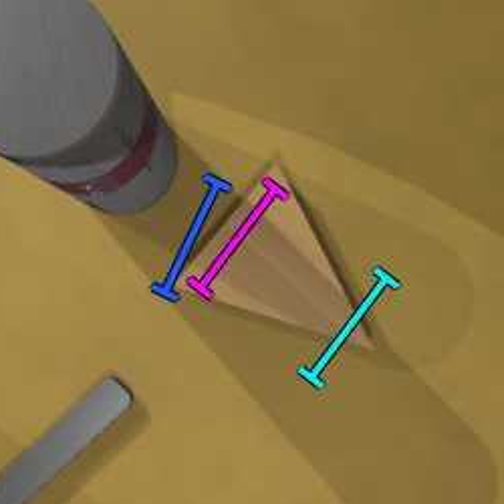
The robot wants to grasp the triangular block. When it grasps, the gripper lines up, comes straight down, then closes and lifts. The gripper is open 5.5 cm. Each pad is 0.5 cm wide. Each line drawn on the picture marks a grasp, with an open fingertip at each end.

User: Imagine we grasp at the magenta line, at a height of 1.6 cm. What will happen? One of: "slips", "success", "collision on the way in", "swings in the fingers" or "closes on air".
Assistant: collision on the way in
